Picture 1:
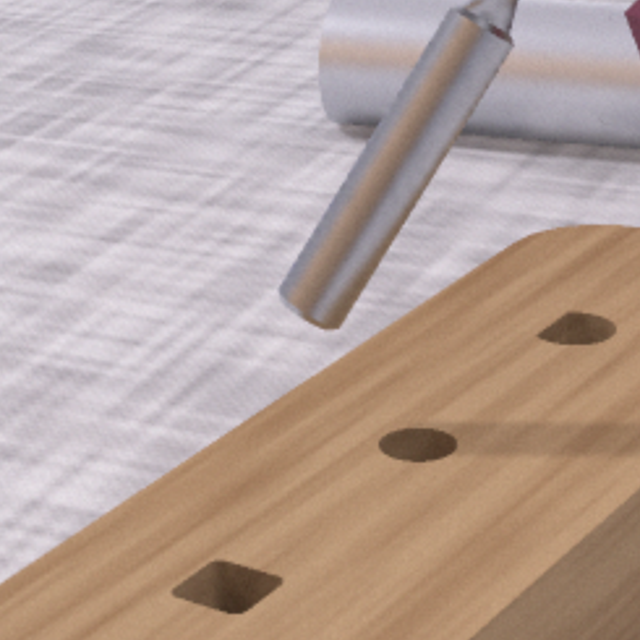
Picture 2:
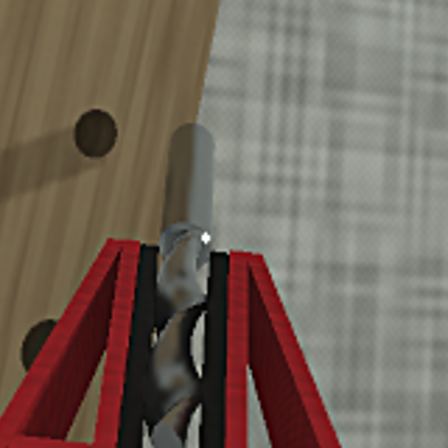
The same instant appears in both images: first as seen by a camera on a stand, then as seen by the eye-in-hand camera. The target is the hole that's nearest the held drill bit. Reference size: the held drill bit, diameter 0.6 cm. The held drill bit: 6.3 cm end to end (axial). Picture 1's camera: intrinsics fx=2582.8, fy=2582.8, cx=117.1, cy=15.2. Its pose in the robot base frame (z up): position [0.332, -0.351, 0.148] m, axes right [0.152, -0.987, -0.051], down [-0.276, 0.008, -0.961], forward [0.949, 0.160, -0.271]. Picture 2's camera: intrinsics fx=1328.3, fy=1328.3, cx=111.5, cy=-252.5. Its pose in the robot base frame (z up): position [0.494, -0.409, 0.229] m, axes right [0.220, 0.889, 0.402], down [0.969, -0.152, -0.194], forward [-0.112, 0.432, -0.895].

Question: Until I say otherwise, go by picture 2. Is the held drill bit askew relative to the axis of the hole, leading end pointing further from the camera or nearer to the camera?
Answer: Further

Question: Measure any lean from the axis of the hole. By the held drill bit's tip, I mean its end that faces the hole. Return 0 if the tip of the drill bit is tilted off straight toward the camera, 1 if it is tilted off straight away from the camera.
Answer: 1

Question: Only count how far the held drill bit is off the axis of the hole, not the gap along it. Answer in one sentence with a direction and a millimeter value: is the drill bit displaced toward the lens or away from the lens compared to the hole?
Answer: It is displaced 9.6 mm away from the lens.

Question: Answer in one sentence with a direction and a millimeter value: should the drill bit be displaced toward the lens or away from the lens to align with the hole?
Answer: It should be displaced 9.6 mm toward the lens.

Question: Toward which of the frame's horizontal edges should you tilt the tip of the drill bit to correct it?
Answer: Toward the bottom edge

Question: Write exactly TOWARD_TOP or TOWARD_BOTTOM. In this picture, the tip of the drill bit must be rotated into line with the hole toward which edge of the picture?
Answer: TOWARD_BOTTOM
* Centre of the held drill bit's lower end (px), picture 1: (305, 314)
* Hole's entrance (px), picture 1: (418, 444)
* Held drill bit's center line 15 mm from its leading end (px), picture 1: (400, 158)
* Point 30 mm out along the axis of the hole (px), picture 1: (410, 91)
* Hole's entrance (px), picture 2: (95, 133)
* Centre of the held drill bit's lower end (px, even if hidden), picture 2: (192, 142)
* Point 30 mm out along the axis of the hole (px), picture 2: (197, 150)
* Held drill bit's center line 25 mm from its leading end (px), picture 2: (185, 236)
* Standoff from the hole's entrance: 9.9 mm
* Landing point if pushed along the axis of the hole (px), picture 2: (159, 137)
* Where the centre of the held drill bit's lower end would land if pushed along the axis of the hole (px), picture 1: (308, 426)

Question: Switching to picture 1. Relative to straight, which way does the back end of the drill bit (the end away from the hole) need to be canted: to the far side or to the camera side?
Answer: Camera side

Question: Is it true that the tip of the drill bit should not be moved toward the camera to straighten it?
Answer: Yes
